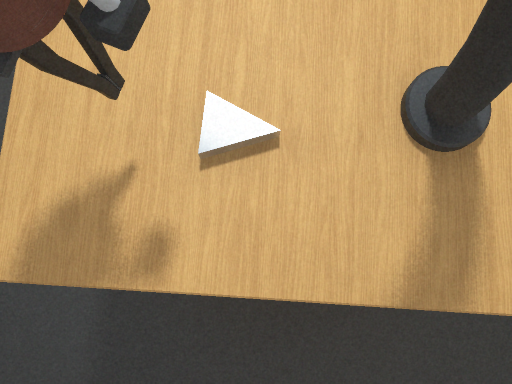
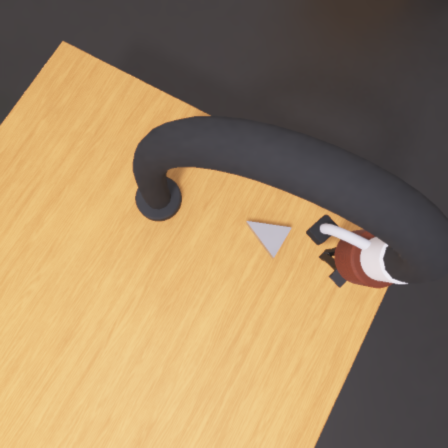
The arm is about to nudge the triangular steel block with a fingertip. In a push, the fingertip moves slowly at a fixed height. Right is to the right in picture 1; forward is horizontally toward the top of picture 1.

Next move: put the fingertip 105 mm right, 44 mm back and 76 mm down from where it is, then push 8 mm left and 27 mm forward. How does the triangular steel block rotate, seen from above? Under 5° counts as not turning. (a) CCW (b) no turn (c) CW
b
